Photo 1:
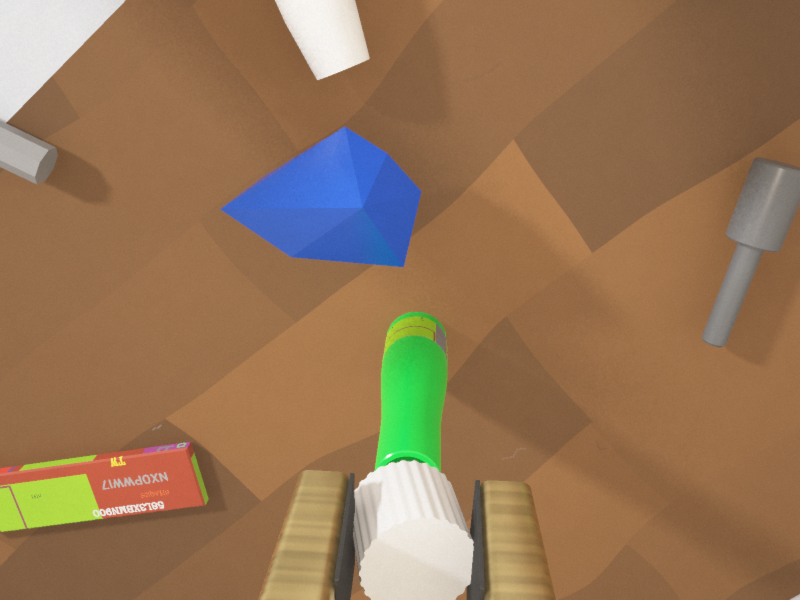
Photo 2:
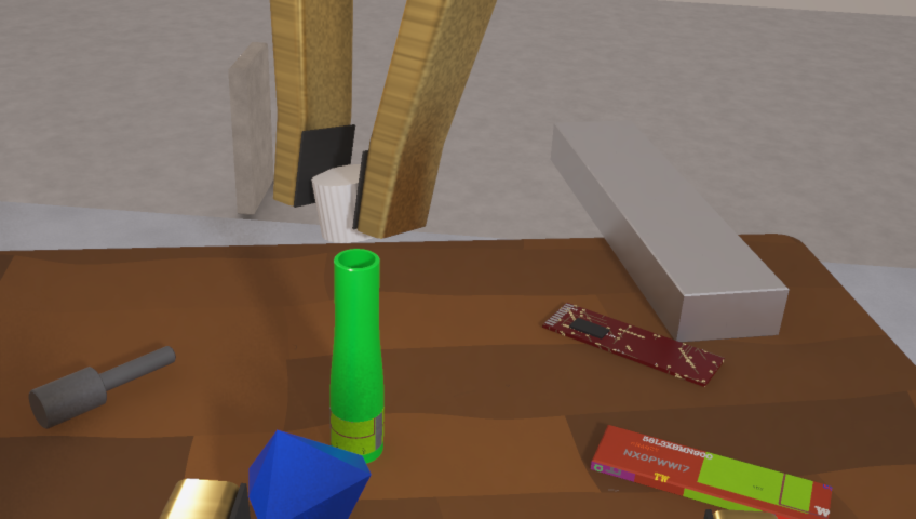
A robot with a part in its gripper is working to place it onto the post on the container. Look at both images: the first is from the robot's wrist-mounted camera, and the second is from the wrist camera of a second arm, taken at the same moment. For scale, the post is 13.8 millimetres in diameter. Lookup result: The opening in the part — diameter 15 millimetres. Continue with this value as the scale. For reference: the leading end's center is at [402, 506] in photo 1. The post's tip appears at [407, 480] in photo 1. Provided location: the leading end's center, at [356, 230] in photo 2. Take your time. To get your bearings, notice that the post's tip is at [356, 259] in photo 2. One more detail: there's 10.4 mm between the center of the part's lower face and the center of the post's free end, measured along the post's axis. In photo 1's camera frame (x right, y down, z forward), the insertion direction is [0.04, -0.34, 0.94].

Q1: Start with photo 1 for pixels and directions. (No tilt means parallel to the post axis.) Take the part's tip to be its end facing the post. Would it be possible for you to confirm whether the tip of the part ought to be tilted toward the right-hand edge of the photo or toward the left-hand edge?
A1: It ought to be tilted toward the right-hand edge.

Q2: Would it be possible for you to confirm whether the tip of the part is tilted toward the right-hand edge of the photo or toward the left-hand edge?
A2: It is tilted toward the left-hand edge.

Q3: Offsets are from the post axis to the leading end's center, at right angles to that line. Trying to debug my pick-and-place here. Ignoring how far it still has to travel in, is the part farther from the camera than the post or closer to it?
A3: Closer

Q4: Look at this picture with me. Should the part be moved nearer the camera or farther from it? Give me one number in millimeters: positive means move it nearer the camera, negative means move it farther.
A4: -1 mm
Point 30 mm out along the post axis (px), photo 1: [400, 581]
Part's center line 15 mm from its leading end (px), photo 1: [416, 558]
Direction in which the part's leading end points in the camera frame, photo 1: [-0.16, -0.35, 0.92]
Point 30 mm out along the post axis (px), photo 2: [356, 168]
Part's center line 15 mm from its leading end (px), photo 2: [348, 182]
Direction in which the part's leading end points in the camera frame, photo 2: [0.12, 0.92, 0.37]
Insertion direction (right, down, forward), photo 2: [-0.05, 0.88, 0.48]
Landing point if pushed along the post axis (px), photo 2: [356, 260]
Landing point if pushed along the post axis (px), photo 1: [404, 476]

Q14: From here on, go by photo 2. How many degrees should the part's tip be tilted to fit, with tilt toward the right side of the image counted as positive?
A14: -9°

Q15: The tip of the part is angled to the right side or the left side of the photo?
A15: It is angled to the right side.
